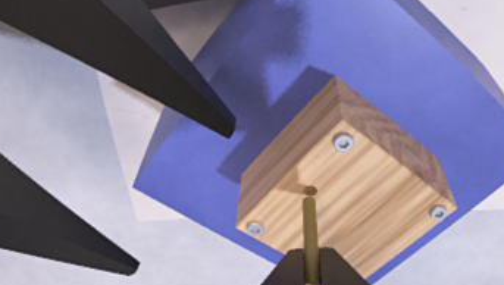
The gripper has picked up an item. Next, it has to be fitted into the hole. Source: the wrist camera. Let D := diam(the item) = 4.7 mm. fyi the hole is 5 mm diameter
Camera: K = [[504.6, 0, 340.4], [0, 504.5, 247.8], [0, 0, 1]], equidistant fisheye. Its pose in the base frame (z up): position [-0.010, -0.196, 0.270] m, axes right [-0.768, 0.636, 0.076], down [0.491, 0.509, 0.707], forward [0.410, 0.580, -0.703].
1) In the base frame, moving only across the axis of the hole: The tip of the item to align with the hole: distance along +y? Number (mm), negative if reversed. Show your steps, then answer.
Move right ≈ 0.7 mm, along [-0.77, 0.64, 0.00]
Move to the far side ≈ 0.1 mm, along [0.64, 0.77, 0.00]
y: 0.7 × 0.64 + 0.1 × 0.77 = 0.5 mm
Final answer: 0.5
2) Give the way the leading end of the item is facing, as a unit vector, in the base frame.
[0.00, 0.00, -1.00]
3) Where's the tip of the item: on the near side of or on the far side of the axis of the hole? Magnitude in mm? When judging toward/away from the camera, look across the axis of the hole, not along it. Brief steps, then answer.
Leading end at (308, 201), hole at (310, 190)
Gap along the axis ≈ 6.1 mm
Pushed straight in, it lands at (308, 190)
Its miss has a component of 0.1 px to the near side
Scale that way ≈ 2.21 px/mm
Offset = 0.1 / 2.21 = 0.0 mm
Final answer: 0.0 mm
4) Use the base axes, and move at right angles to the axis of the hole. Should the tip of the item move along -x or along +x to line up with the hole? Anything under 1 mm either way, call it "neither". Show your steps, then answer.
Move right ≈ 0.7 mm, along [-0.77, 0.64, 0.00]
Move to the far side ≈ 0.1 mm, along [0.64, 0.77, 0.00]
x: 0.7 × -0.77 + 0.1 × 0.64 = -0.5 mm
Final answer: neither
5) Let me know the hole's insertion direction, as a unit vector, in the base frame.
[0.00, 0.00, -1.00]
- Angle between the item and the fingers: 16 degrees
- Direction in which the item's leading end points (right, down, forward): [-0.08, -0.71, 0.70]
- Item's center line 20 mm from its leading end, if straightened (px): (310, 242)
